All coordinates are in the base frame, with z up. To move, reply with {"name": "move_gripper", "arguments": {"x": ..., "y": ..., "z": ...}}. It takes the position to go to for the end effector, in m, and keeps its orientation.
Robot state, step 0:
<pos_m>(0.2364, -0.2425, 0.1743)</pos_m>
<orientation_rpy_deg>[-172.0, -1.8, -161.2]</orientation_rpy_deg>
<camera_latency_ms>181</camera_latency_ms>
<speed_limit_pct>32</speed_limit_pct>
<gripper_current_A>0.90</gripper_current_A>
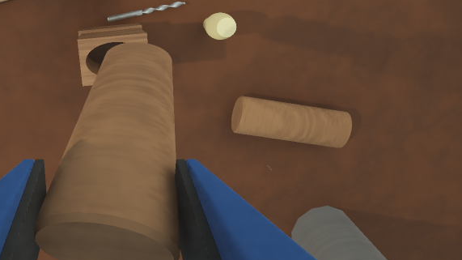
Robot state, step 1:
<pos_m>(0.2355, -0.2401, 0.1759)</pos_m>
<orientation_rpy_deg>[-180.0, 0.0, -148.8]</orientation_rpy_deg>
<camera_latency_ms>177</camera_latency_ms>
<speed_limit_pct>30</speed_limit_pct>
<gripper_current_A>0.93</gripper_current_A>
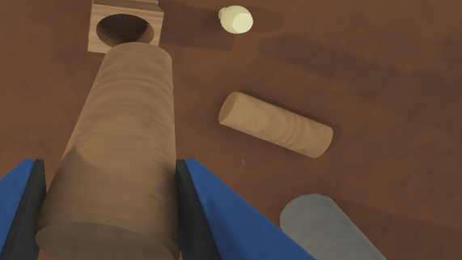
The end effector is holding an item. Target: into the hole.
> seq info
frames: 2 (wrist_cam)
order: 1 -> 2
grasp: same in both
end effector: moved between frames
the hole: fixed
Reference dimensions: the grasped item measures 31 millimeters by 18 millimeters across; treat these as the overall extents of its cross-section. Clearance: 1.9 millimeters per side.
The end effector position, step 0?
(0.2364, -0.2425, 0.1743)

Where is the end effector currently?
(0.2355, -0.2401, 0.1759)

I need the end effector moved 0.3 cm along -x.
{"name": "move_gripper", "arguments": {"x": 0.2325, "y": -0.2401, "z": 0.1759}}
